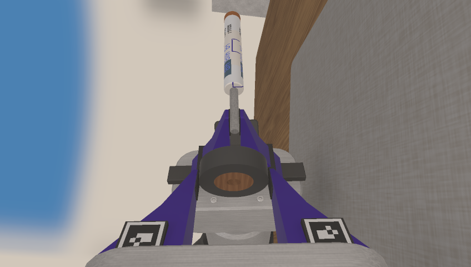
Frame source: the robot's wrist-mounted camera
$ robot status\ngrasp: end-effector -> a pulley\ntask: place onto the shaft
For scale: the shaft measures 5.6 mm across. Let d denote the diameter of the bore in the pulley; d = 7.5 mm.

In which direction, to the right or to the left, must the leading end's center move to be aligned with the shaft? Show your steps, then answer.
Leading end at [233, 164], shaft at [234, 131]
Gap along the axis ≈ 18.6 mm
Pushed straight on, it lands at [233, 137]
Its miss has a component of 1.8 px to the left
Scale that way ≈ 1.67 px/mm
Offset = 1.8 / 1.67 = 1.1 mm
So: right

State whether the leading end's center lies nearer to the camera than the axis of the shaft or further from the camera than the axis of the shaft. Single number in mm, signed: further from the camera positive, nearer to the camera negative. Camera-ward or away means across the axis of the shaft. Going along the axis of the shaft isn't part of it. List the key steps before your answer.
Leading end at [233, 164], shaft at [234, 131]
Gap along the axis ≈ 18.6 mm
Pushed straight on, it lands at [233, 137]
Its miss has a component of 5.6 px further from the camera
Scale that way ≈ 0.98 px/mm
Offset = 5.6 / 0.98 = 5.7 mm
So: 5.7

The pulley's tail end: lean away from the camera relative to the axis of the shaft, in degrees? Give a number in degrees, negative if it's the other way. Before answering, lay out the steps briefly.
If it were straight, the pulley would be seen about 60° from end-on
It's seen about 59° from end-on
Its tail end leans 60 - 59 = 1° nearer to the camera, so its leading end points further from the camera
So: -1

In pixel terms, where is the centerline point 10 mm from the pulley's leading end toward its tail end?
[233, 179]

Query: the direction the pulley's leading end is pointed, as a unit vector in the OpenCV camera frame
[-0.02, -0.79, 0.61]

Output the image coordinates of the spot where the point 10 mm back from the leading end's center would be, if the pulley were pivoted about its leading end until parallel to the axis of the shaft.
[233, 180]

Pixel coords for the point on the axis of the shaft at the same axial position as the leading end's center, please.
[235, 158]
